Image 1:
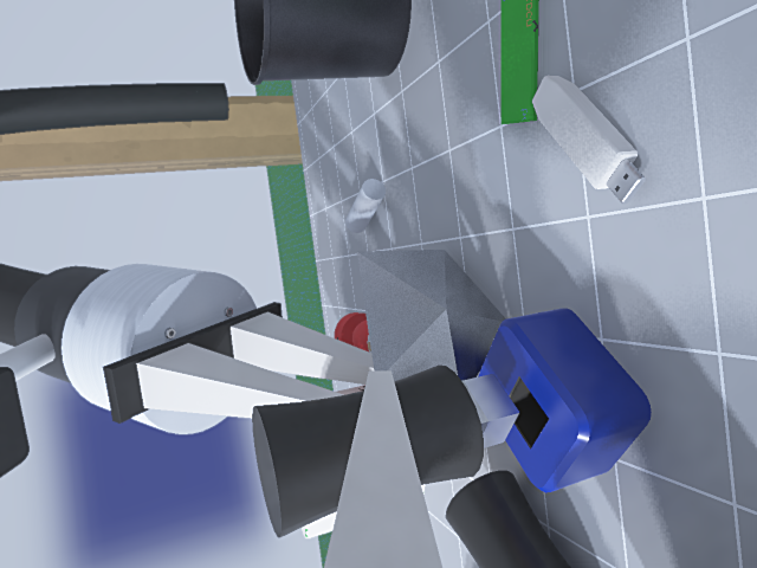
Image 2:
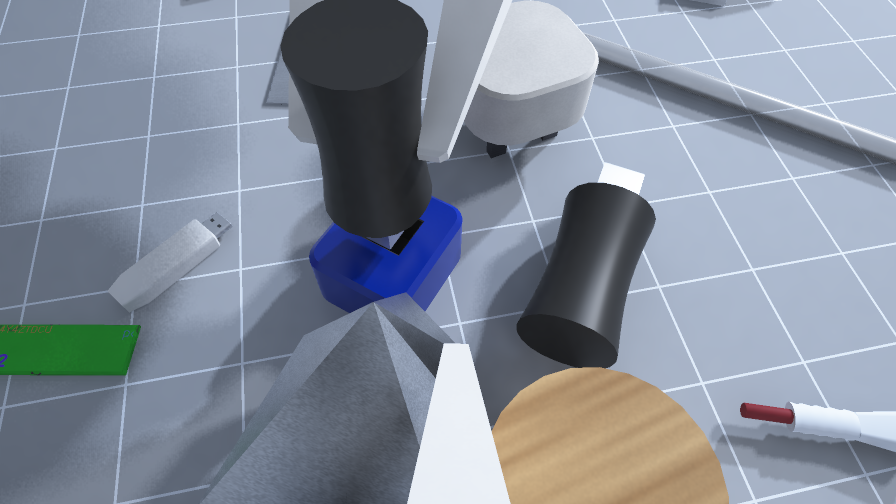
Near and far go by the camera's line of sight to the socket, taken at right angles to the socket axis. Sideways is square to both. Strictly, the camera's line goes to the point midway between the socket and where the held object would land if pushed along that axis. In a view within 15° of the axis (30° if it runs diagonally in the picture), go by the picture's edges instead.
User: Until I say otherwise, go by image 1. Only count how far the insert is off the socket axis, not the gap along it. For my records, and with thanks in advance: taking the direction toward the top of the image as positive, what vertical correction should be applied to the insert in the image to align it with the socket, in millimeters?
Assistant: -3.0 mm

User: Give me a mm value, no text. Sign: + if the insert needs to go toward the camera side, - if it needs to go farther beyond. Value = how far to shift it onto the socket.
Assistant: 1.5

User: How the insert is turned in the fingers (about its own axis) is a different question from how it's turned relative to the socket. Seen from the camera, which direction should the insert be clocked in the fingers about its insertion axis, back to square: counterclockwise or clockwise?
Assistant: counterclockwise

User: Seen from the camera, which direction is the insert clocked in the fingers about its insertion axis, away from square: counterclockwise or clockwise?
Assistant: clockwise

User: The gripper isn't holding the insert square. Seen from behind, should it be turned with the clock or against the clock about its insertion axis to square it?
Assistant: It should be turned against the clock.
